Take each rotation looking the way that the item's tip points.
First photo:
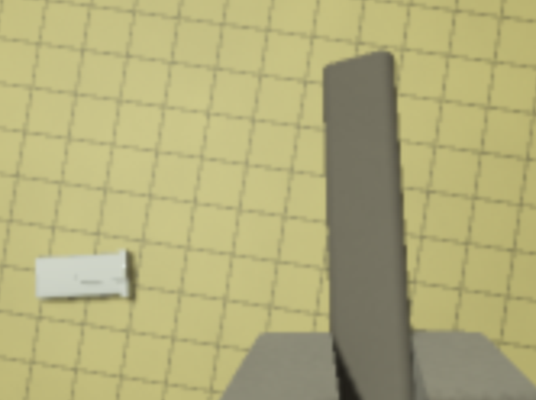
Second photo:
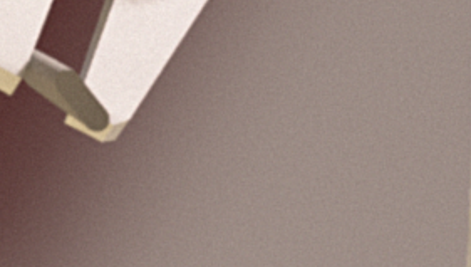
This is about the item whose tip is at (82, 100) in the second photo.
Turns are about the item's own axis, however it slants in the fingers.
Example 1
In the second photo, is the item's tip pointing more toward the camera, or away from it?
Toward

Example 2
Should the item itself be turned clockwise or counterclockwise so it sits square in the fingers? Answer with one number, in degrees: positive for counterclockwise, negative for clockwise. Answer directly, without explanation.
-24

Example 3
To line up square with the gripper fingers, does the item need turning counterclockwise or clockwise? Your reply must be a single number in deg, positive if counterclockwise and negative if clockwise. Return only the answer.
-24
